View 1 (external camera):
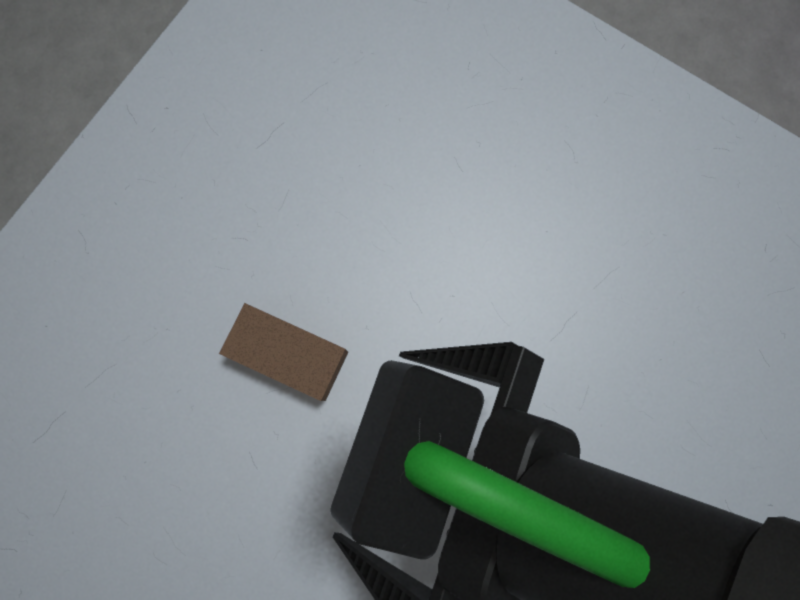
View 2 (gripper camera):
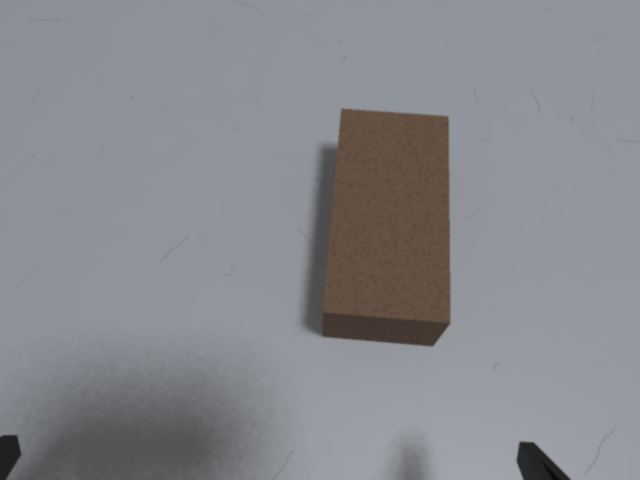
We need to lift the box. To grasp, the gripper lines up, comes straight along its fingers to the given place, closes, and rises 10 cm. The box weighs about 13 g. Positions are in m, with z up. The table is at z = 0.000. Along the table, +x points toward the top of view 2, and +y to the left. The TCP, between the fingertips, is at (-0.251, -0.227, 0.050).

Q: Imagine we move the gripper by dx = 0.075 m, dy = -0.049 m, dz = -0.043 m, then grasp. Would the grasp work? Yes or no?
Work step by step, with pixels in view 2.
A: Open fingertips: (294, 204) and (593, 207)
Their height above the table: 0.007 m
Way in: clear.
The fingers overlap it by 0.027 m from their tips.
Width at the pads: 0.032 m
Once gripped, the pads press on it head-on.
Weight: about 13 g
Center of mass: (386, 225)
The pads can hold that.
Answer: Yes

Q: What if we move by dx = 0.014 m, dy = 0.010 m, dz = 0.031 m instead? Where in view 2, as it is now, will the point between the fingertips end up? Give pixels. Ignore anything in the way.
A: (185, 329)

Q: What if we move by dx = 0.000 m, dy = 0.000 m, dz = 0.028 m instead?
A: (251, 432)

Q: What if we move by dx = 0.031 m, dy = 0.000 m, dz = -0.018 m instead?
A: (279, 317)

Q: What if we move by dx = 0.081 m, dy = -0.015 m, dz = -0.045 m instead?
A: (336, 192)

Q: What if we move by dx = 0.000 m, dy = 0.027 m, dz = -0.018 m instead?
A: (149, 454)

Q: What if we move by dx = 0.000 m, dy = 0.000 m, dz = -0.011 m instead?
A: (272, 452)
